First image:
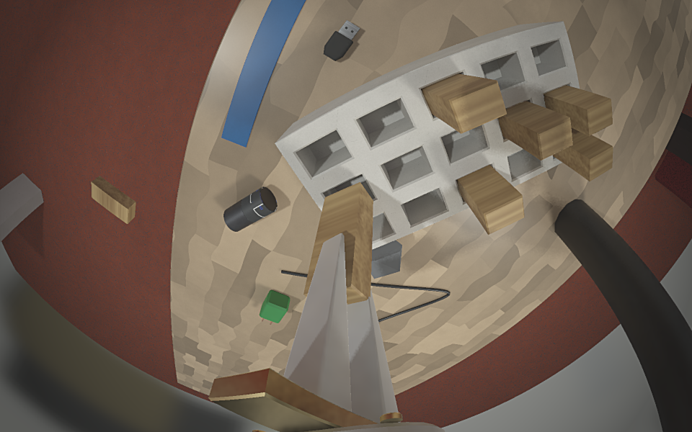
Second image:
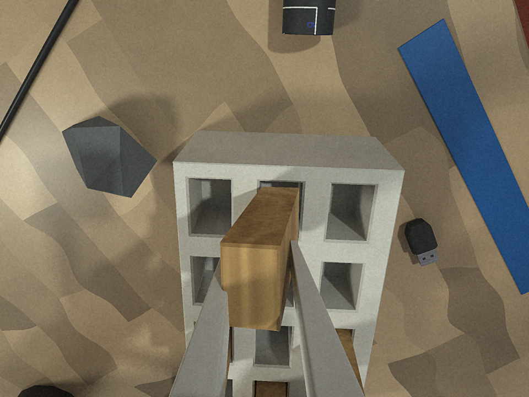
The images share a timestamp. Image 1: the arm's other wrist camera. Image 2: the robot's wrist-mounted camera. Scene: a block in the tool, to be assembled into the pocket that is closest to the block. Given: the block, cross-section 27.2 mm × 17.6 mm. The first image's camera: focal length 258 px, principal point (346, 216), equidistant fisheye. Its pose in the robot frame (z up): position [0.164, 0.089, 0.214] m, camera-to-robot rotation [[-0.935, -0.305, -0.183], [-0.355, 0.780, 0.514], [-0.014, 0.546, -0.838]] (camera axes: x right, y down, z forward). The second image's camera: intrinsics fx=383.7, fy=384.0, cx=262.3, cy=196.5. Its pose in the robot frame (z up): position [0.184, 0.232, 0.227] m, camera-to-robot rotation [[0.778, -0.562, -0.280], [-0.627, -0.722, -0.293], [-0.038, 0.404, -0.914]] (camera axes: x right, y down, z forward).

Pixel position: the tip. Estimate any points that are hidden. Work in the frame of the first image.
(349, 198)

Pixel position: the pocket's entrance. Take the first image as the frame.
(349, 196)

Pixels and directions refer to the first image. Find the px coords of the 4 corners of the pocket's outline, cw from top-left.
(322, 193), (362, 174), (375, 198), (337, 216)

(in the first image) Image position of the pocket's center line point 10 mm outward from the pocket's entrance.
(349, 203)

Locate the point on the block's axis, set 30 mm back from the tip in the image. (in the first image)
(344, 231)

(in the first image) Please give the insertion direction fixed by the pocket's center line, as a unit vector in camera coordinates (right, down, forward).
[0.01, -0.55, 0.84]

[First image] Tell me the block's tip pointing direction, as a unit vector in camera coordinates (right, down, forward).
[0.09, -0.69, 0.72]

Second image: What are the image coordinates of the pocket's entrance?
(279, 211)

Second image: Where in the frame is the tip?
(280, 214)

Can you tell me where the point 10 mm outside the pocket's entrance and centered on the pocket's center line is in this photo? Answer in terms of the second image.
(279, 220)

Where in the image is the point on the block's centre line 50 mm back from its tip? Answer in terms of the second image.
(263, 255)

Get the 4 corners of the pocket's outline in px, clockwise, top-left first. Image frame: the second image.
(259, 181), (303, 183), (298, 239), (258, 237)

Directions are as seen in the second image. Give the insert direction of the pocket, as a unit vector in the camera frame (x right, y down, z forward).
[0.04, -0.40, 0.91]

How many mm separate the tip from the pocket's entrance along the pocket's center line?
3 mm

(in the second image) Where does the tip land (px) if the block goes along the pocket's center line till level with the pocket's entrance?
(280, 211)

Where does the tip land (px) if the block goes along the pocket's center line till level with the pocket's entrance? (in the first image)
(349, 195)

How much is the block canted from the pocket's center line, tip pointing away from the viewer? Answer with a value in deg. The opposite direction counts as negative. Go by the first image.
-11

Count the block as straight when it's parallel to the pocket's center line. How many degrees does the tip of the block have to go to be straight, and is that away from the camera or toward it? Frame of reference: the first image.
11°, away from the camera

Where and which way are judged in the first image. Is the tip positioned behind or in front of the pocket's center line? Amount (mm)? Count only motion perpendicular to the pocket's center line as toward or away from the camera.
0 mm

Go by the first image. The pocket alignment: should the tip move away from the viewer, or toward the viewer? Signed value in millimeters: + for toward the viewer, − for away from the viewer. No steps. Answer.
0

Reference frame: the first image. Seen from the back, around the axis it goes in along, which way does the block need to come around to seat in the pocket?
Clockwise

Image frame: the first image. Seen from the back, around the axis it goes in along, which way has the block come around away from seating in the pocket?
Counterclockwise

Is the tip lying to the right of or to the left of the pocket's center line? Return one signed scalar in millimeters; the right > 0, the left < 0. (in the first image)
0

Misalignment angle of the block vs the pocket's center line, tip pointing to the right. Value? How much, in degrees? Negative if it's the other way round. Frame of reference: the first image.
4

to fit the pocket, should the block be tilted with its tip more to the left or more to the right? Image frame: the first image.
left

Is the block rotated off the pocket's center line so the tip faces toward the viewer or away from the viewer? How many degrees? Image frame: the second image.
Away, 10 degrees

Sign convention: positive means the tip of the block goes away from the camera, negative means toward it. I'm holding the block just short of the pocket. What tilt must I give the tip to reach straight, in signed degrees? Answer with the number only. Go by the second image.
-10
